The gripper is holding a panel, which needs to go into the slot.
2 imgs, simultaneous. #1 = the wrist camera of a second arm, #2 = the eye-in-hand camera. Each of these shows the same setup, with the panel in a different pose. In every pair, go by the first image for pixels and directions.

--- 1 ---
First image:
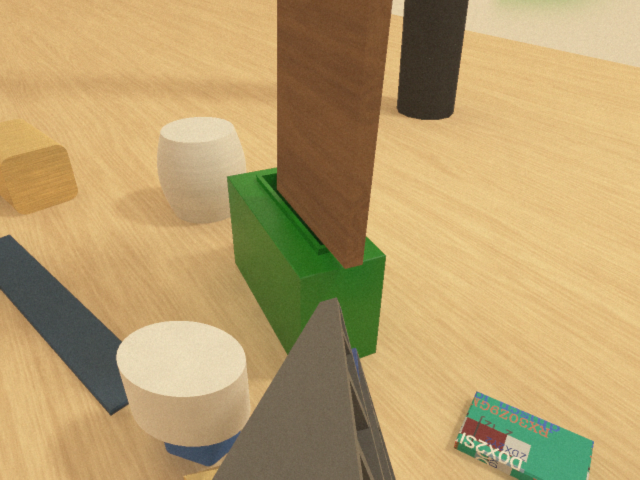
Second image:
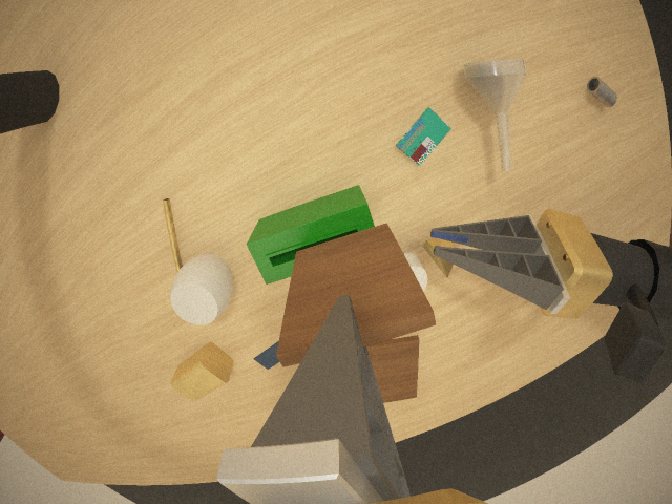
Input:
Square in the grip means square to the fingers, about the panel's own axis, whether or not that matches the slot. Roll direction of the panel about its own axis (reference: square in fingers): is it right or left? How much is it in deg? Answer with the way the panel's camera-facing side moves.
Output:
0 degrees
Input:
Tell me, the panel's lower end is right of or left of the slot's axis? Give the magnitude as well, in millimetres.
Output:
Right, 7.1 mm
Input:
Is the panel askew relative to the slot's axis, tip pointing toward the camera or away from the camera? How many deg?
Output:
Toward, 1 degree
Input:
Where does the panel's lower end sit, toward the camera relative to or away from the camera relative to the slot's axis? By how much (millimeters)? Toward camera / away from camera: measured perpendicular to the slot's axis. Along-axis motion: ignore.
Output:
Toward, 17.8 mm
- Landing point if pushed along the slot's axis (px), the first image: (314, 228)

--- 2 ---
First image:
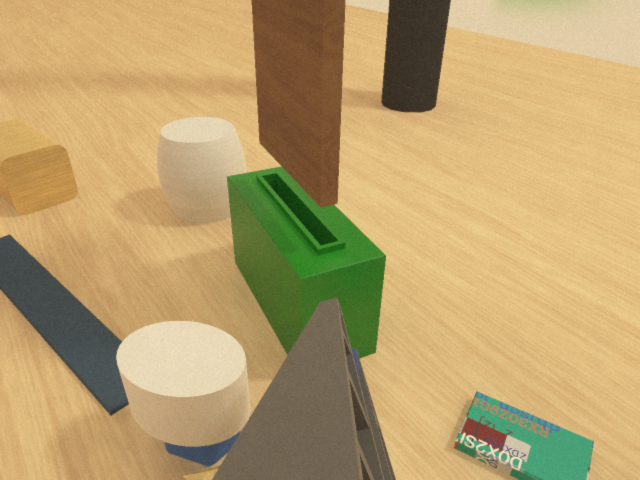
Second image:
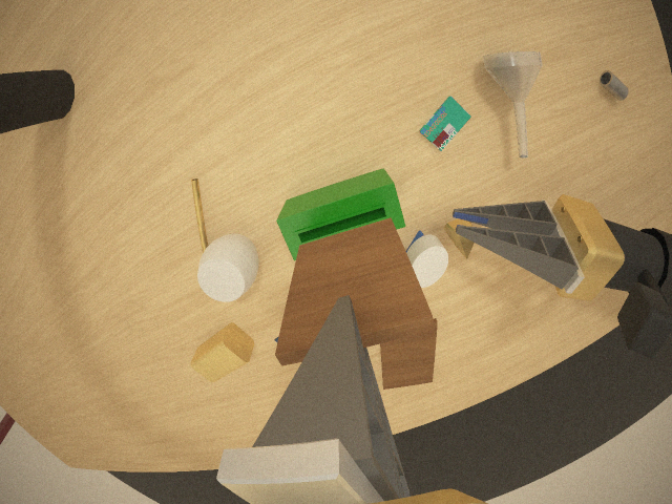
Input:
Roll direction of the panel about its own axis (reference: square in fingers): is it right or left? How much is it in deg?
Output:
0 degrees
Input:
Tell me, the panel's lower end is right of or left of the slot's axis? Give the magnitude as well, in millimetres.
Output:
Left, 0.5 mm
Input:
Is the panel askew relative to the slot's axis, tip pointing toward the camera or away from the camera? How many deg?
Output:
0 degrees
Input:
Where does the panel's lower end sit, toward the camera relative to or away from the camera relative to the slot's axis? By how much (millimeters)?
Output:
Toward, 2.5 mm
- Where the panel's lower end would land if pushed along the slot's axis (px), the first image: (294, 207)
